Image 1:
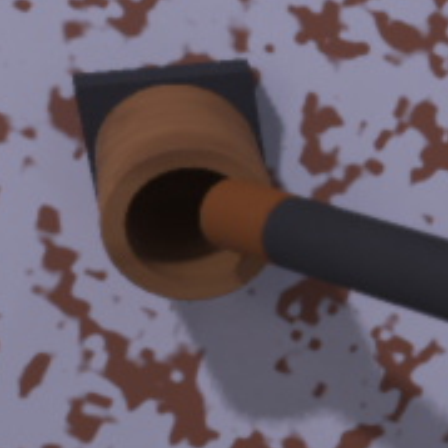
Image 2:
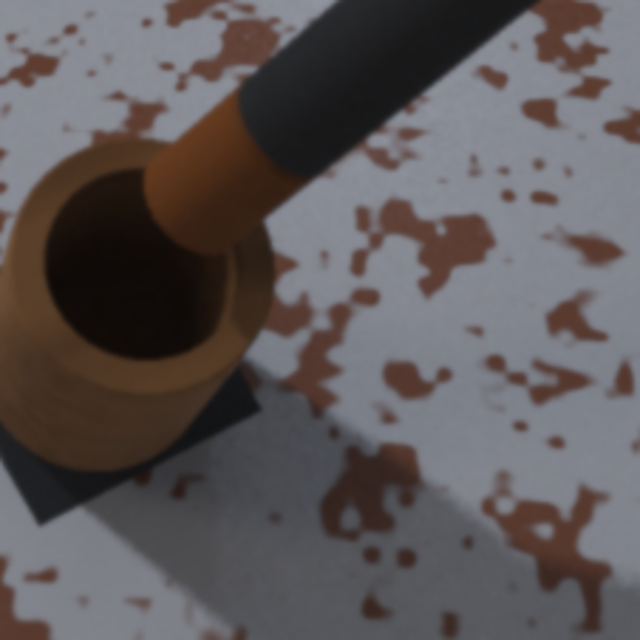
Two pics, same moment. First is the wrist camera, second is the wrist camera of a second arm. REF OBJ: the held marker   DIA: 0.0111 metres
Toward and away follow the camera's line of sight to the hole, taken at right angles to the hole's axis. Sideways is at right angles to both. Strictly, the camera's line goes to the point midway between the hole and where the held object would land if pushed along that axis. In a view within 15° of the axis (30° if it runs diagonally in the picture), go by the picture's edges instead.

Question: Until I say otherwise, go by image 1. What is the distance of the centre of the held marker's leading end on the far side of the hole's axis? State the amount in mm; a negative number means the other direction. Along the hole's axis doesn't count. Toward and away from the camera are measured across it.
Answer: -2

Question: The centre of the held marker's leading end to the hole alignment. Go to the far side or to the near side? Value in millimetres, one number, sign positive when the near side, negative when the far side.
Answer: -2

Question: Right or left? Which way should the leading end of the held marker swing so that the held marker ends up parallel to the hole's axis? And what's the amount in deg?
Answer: Right, 33°

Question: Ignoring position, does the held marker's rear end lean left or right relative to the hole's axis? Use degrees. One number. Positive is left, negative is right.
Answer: -33

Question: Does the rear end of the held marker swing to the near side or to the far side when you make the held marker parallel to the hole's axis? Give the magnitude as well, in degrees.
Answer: Near side, 1°

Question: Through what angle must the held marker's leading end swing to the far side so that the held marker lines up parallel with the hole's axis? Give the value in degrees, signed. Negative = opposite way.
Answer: 1
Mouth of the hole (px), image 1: [192, 225]
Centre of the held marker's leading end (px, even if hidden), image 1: [227, 212]
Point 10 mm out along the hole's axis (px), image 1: [197, 249]
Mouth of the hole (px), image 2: [144, 262]
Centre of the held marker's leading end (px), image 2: [184, 209]
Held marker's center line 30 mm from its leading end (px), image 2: [396, 33]
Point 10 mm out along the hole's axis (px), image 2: [161, 228]
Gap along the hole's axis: 3 mm
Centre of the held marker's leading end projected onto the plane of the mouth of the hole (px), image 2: [179, 218]
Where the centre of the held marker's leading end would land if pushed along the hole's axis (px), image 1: [225, 206]

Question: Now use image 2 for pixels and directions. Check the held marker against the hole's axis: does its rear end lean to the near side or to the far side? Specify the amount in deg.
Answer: Far side, 28°

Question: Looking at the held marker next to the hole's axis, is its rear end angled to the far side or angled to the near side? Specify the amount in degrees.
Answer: Far side, 28°
